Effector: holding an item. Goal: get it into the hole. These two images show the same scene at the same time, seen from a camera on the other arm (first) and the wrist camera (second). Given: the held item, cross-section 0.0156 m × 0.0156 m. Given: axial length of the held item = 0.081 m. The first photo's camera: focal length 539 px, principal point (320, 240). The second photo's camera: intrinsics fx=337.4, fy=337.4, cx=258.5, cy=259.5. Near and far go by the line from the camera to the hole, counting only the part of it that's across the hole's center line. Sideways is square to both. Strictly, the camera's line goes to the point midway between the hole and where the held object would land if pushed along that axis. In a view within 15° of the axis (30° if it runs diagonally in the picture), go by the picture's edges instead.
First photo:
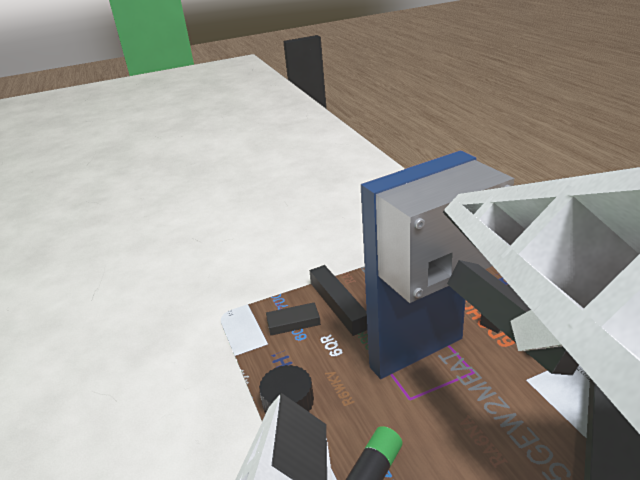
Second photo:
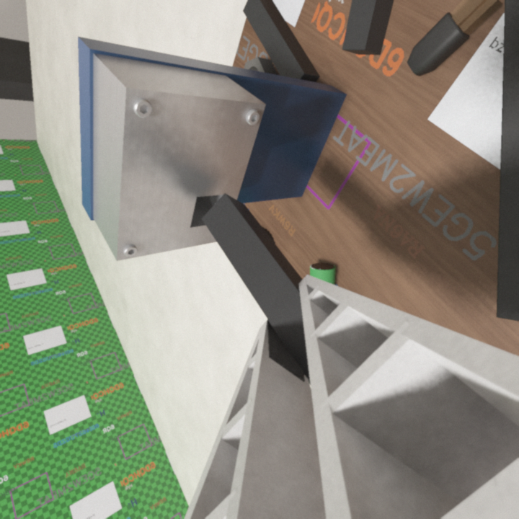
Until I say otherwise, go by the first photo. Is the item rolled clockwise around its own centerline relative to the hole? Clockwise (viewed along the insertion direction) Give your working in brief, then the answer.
Across its tip, its midline runs from (456, 285) to (468, 261)
Matched to the hole, that would run from (461, 284) to (462, 262)
So it's rolled about 29° clockwise
So: Yes
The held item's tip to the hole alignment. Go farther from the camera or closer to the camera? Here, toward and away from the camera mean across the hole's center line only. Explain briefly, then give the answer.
The first photo: tip at (462, 273), hole at (440, 269)
The second photo: tip at (223, 211), hole at (209, 210)
Let g be the gap along the axis, d the offset away from the first photo's camera, and s the offset downward in the first photo
s ≈ -5.6 mm
In the first photo it looks 11.3 mm out along the axis: 0.79 g + 0.61 d + 0.01 s = 11.3
In the second photo it looks 4.8 mm across the axis (right is positive): 1.0 d - 0.03 s = 4.8
Solving: g = 10.8 mm, d = 4.6 mm
So: Closer
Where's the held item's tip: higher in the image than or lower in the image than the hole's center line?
Higher
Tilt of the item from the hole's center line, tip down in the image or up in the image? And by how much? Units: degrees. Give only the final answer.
Up, 3°
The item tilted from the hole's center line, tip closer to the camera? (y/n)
No
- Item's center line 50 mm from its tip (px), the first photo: (523, 323)
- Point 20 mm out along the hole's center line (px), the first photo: (463, 286)
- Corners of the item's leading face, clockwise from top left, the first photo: (458, 259), (478, 263), (465, 287), (446, 283)
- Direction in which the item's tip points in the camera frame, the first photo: [-0.39, -0.44, 0.81]
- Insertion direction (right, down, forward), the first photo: [-0.48, -0.44, 0.76]
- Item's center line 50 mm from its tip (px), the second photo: (284, 295)
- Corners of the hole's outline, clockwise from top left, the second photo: (196, 196), (228, 194), (220, 223), (190, 227)
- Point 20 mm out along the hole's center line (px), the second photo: (231, 236)
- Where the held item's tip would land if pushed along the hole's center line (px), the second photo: (211, 198)
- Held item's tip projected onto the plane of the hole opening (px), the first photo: (449, 264)
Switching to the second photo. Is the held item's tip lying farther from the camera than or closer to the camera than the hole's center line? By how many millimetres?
Closer, 5.4 mm
